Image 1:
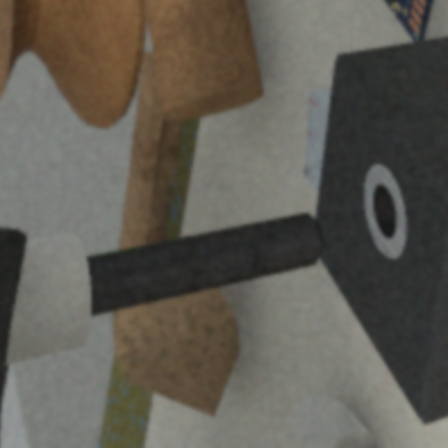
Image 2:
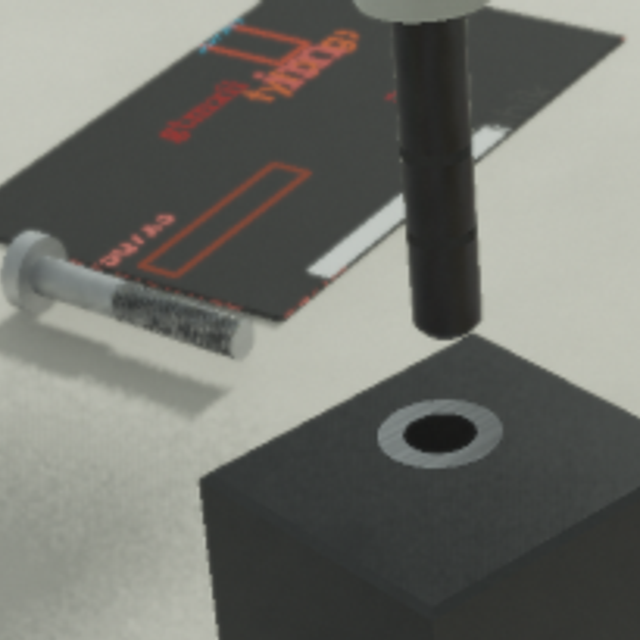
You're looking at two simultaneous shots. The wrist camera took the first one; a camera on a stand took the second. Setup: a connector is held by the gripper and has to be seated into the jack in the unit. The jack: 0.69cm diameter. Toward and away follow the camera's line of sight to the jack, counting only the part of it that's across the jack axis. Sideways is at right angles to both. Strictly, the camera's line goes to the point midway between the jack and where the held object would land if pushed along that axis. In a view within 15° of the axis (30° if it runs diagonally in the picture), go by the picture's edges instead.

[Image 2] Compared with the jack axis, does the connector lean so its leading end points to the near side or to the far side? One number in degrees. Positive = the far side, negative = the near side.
-3
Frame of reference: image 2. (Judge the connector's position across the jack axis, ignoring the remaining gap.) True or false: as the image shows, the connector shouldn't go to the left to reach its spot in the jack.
False
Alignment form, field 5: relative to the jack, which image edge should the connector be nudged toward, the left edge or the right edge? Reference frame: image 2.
Left edge
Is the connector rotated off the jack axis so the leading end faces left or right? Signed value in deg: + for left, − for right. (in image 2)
-1
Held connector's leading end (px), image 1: [315, 237]
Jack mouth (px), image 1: [385, 211]
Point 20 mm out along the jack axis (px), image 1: [240, 245]
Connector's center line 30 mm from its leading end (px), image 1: [75, 289]
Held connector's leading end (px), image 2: [448, 328]
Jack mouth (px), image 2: [440, 433]
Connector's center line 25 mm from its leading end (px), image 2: [430, 54]
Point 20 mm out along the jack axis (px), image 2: [429, 234]
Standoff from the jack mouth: 10.5 mm
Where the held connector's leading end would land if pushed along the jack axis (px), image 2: [453, 429]
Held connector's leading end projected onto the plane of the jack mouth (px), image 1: [389, 219]
